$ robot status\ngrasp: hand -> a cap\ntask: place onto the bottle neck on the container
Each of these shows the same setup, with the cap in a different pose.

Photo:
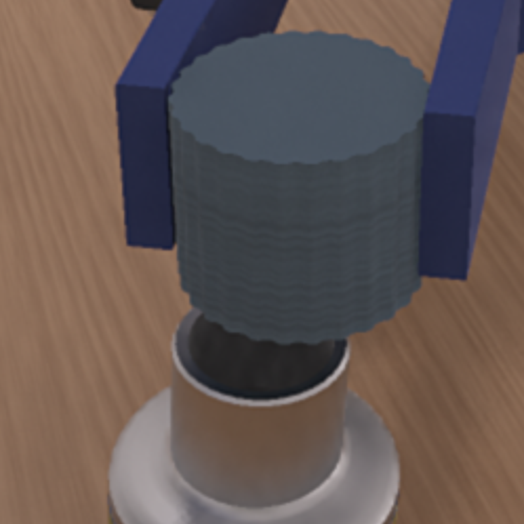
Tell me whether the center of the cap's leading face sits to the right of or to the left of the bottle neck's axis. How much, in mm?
right, 4.2 mm
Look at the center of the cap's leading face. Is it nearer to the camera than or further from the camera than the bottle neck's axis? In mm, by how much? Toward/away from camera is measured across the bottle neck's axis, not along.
further, 1.5 mm
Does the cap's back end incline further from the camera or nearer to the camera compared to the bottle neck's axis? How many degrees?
further, 1°
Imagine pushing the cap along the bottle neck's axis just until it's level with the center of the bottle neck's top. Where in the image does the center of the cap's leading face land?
(298, 332)
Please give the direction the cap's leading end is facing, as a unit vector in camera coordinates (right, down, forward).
[-0.03, 0.90, 0.43]

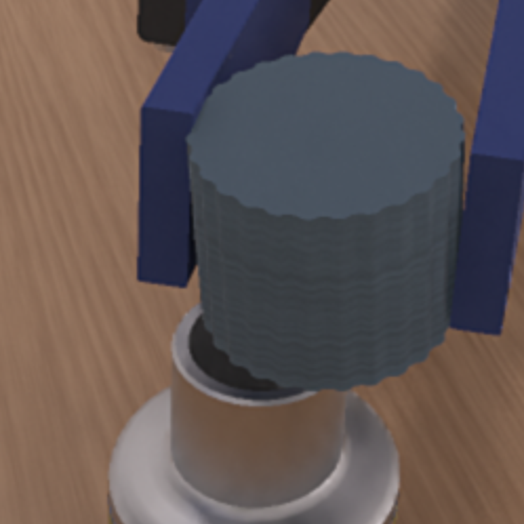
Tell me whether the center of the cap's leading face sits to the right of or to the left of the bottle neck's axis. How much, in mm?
right, 7.4 mm
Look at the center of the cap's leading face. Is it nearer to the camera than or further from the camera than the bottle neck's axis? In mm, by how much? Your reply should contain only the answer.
nearer, 5.7 mm
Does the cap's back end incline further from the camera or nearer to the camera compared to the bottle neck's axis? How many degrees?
nearer, 4°
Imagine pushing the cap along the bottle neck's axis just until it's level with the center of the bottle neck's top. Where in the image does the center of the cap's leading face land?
(325, 376)
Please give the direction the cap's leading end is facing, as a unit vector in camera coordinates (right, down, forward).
[-0.01, 0.86, 0.51]

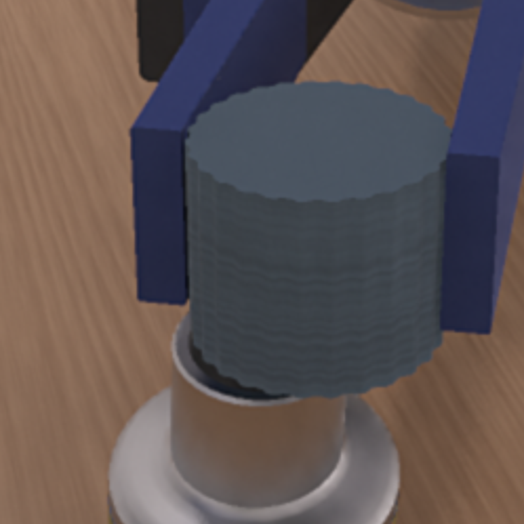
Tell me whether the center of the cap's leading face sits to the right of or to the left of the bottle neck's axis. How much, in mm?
right, 6.3 mm
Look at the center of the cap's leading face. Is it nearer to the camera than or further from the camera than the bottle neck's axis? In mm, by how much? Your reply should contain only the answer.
nearer, 5.7 mm
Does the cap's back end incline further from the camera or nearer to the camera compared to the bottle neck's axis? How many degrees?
further, 6°
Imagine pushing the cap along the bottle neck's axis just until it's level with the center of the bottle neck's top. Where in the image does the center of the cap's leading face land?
(315, 376)
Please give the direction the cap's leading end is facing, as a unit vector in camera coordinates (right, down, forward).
[-0.03, 0.94, 0.34]

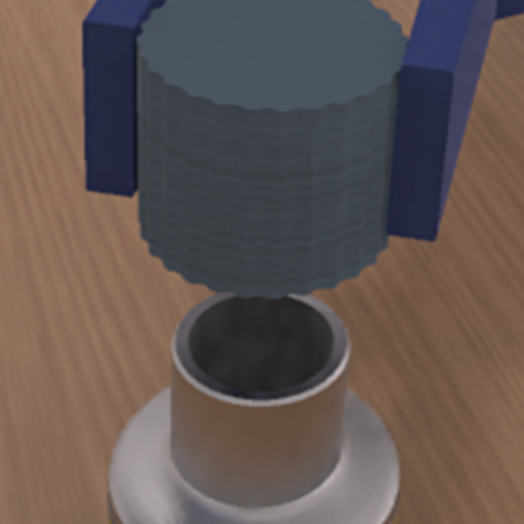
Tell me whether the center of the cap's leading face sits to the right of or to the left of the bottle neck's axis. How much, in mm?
0.0 mm
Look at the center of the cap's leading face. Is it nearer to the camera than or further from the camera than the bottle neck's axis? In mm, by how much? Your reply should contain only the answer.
0.0 mm
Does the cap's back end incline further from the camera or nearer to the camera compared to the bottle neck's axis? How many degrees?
0°
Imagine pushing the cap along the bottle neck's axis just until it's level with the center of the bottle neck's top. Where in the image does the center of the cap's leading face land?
(261, 339)
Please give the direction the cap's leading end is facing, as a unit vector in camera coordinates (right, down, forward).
[-0.08, 0.90, 0.44]

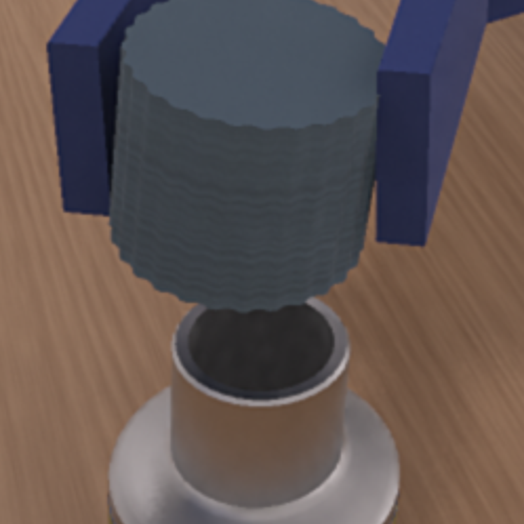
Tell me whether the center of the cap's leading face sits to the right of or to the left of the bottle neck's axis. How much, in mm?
left, 3.1 mm
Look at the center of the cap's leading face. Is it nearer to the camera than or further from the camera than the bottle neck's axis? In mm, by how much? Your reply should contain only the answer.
nearer, 0.2 mm
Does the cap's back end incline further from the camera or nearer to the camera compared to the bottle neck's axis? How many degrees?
nearer, 1°
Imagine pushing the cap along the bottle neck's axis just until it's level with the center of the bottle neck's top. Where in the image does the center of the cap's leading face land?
(234, 340)
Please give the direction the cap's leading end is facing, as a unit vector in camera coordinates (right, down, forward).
[-0.16, 0.88, 0.44]

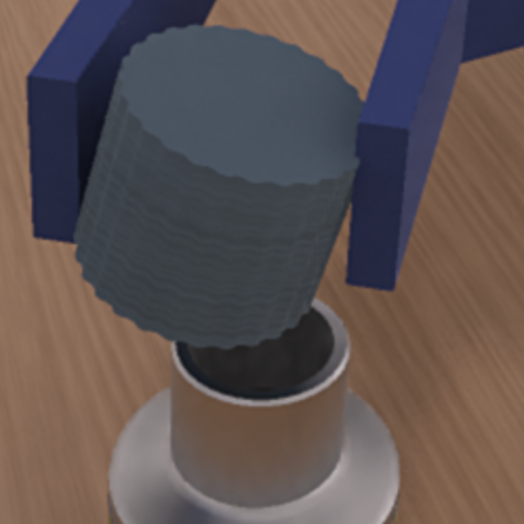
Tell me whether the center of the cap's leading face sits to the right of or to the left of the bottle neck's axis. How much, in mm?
left, 7.5 mm
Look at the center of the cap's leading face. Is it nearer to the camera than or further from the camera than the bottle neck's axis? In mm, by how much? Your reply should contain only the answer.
further, 2.3 mm
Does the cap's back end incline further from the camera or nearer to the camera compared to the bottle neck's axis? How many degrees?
nearer, 3°
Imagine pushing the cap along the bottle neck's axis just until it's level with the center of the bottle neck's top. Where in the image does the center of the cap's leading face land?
(196, 326)
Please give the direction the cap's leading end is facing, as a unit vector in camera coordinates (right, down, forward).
[-0.32, 0.84, 0.44]

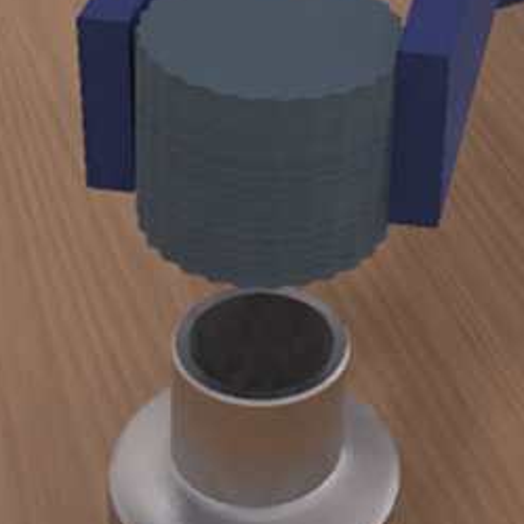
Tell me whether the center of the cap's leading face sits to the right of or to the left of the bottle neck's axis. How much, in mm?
left, 0.3 mm
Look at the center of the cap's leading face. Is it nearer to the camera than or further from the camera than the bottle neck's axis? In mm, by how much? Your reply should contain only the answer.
further, 0.3 mm
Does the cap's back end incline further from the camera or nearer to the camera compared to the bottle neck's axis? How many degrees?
0°
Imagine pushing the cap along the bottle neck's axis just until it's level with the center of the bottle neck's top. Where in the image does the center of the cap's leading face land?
(259, 338)
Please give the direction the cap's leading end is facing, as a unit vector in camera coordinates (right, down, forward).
[-0.09, 0.90, 0.43]

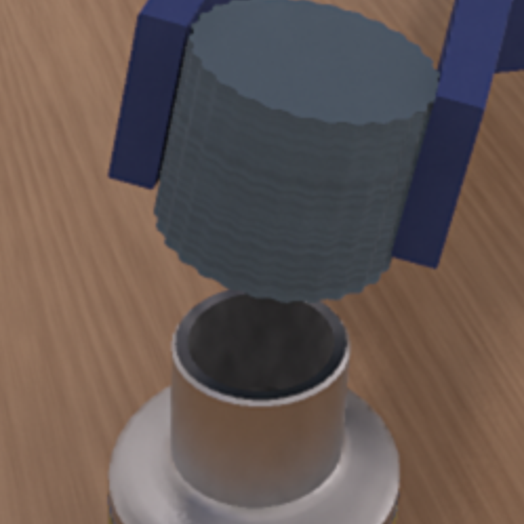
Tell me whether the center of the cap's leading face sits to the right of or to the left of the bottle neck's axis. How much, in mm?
right, 1.0 mm
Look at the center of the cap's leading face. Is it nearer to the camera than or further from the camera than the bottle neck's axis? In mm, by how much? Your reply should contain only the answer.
further, 5.0 mm
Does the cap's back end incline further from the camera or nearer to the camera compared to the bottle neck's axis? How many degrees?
further, 2°
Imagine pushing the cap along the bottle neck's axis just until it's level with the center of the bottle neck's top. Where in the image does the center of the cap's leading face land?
(271, 311)
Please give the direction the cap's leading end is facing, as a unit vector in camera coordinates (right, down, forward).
[-0.24, 0.89, 0.38]
